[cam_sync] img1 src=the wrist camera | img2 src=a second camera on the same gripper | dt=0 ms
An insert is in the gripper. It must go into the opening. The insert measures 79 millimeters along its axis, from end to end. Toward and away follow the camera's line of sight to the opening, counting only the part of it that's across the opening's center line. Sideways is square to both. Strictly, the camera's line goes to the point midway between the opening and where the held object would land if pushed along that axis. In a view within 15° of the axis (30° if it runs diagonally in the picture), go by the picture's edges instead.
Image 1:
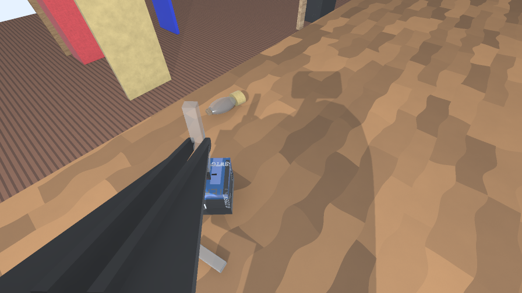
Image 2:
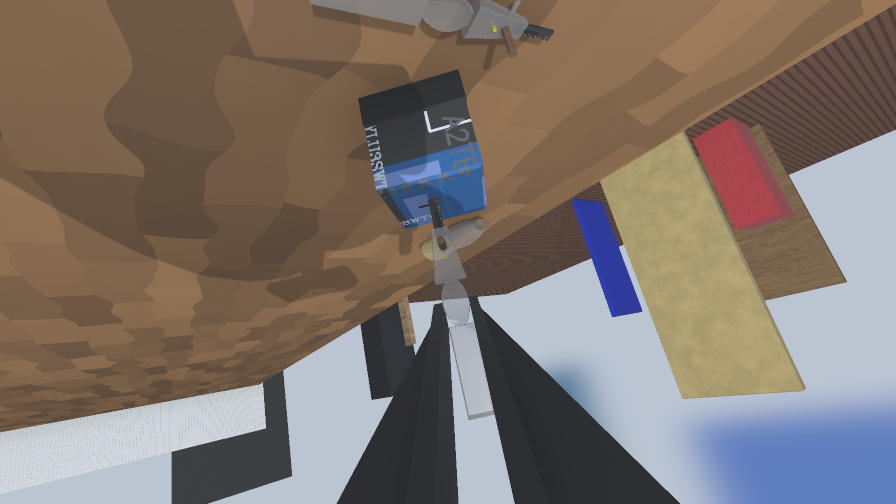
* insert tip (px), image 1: (208, 179)
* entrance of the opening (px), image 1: (214, 174)
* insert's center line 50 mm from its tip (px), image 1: (198, 137)
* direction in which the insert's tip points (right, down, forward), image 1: [0.00, 0.71, 0.71]
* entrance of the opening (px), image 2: (424, 206)
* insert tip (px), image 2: (432, 198)
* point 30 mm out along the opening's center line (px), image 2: (440, 278)
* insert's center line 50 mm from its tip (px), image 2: (462, 329)
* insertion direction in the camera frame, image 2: [-0.21, -0.93, 0.29]
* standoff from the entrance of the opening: 0.2 mm
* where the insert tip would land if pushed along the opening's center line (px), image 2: (432, 198)
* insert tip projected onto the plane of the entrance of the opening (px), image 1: (208, 179)
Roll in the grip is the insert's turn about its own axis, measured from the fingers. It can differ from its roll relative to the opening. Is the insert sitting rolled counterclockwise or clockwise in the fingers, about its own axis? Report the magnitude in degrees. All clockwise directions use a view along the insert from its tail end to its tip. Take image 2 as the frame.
Hard to tell from this view: somewhere between 8° clockwise and 39° counterclockwise. I'd look again from closer, or from another side.
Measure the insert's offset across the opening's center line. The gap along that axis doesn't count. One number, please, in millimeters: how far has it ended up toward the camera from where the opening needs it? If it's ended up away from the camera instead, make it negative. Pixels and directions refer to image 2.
+5.4 mm
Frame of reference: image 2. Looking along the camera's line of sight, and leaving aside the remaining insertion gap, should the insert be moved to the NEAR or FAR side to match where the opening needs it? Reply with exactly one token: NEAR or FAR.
FAR
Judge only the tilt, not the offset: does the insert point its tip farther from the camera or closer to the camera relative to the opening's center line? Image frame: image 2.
closer
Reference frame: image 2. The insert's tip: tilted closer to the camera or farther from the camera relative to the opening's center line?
closer
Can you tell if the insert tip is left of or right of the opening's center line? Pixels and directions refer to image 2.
right
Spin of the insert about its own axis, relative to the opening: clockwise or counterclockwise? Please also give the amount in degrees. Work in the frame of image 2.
Unclear from this view: somewhere between 39° clockwise and 8° counterclockwise. A closer look or another angle would help.
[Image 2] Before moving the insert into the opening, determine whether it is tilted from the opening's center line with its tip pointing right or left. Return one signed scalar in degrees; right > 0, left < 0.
0
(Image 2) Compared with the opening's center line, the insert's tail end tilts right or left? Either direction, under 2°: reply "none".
none
